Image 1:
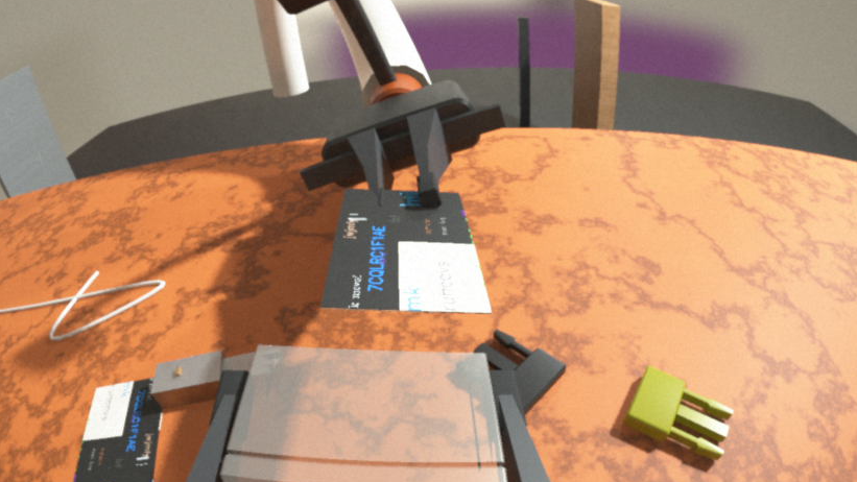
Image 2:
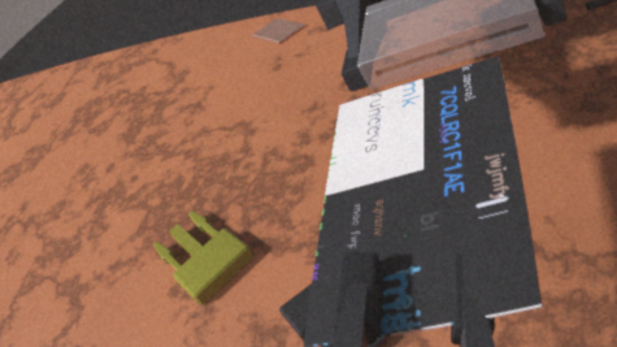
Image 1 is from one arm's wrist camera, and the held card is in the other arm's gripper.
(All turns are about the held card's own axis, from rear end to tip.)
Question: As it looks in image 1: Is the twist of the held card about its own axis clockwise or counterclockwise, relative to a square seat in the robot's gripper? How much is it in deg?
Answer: 21.9 degrees clockwise
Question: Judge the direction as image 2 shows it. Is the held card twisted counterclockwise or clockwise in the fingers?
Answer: Counterclockwise
